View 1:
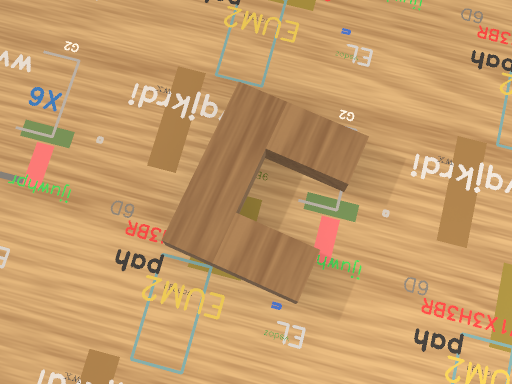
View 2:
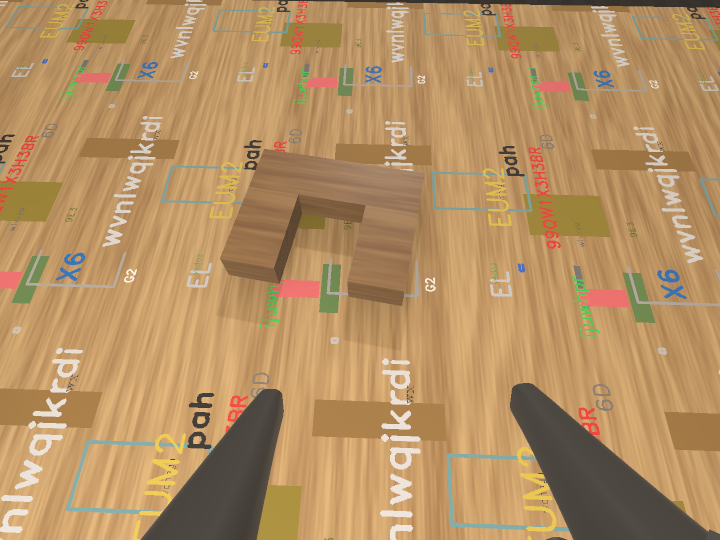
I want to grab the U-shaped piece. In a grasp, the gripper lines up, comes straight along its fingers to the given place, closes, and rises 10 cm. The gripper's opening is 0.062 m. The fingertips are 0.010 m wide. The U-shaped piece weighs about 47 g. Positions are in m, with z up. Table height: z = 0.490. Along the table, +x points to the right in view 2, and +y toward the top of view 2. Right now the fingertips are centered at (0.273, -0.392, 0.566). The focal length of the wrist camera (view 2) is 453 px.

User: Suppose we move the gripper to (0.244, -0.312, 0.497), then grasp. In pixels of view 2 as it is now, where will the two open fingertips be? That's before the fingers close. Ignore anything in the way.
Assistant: (259, 267) and (385, 265)

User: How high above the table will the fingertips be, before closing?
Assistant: 0.007 m

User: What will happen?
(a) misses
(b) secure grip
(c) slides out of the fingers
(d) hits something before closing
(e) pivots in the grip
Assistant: d

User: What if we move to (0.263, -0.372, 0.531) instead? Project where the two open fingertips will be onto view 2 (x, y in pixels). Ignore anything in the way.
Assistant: (274, 368) and (445, 364)

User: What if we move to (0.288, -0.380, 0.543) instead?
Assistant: (342, 382) and (529, 378)
